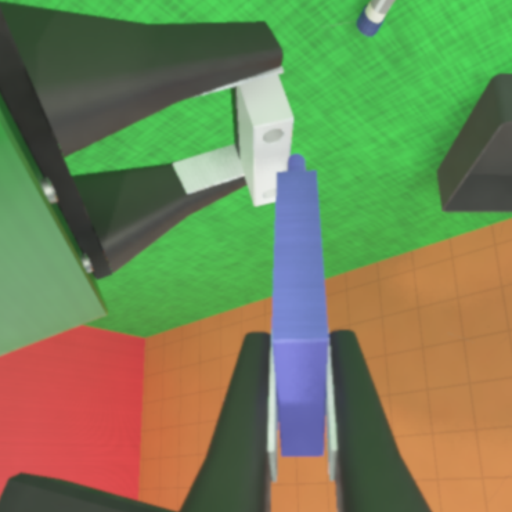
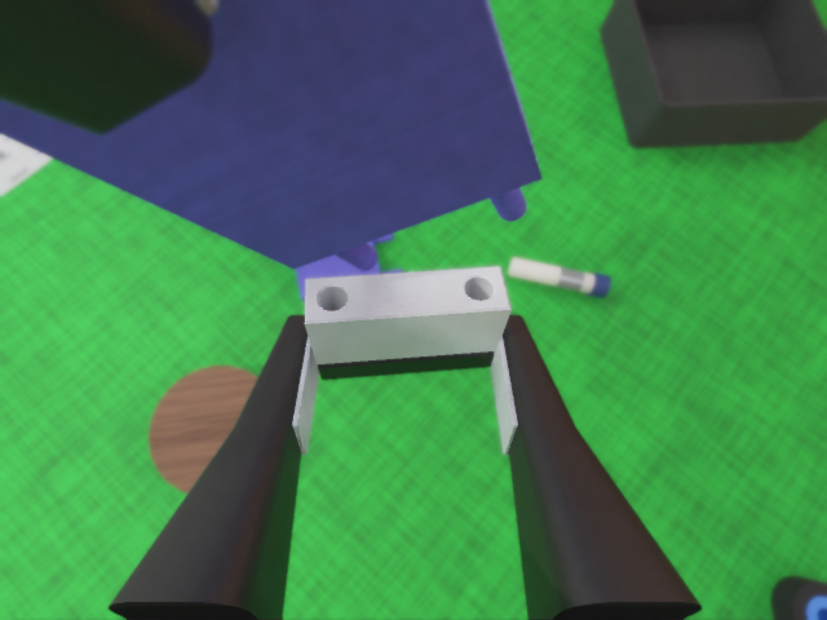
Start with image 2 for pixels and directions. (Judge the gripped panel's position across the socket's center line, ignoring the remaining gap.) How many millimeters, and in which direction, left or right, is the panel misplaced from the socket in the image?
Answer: 4.4 mm, right

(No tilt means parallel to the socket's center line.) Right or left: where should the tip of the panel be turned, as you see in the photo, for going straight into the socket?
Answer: left

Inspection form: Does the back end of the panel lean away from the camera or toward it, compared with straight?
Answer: The back end leans 22.9° toward the camera.

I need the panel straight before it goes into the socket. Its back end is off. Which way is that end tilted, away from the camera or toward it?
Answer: Toward the camera.

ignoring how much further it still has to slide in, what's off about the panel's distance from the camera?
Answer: it's too far

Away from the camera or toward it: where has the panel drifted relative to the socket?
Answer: Away from it

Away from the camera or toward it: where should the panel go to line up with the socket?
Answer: Toward it
